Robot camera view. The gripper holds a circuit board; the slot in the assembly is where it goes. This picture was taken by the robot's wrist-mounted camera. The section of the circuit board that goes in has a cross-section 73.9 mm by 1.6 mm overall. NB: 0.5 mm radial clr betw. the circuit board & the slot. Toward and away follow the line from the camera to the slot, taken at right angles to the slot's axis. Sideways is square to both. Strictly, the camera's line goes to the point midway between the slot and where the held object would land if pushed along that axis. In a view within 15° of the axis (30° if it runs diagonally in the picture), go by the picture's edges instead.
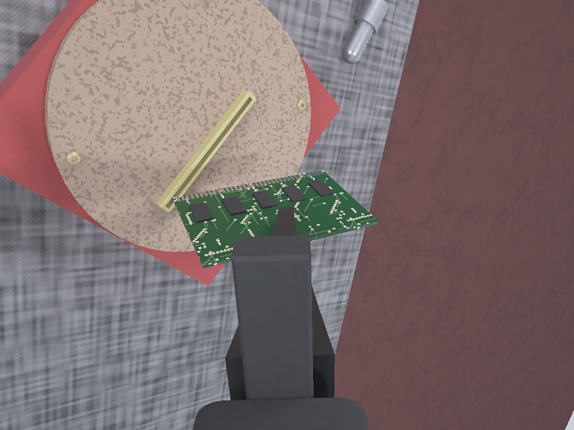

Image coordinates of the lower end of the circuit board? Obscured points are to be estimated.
(253, 184)
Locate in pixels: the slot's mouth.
(209, 151)
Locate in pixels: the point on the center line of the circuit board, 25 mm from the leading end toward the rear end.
(275, 212)
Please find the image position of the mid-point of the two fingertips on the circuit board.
(287, 227)
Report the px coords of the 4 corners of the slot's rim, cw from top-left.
(249, 97), (252, 100), (169, 207), (166, 205)
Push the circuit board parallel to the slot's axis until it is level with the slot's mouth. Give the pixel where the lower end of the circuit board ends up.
(212, 161)
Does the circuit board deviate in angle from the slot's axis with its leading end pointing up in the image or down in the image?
Up
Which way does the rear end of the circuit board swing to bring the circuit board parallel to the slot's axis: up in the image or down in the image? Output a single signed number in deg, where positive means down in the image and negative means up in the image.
-14
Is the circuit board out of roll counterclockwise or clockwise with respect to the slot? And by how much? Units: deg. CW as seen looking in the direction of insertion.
Clockwise, 42°
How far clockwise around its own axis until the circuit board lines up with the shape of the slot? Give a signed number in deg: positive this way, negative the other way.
-42
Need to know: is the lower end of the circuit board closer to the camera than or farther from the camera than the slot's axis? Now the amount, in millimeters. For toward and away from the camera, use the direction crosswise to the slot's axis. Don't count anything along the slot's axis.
Farther, 4.3 mm
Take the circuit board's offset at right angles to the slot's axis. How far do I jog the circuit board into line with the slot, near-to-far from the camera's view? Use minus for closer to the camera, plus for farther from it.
-4.3 mm
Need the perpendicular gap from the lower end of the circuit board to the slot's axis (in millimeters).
5.7 mm
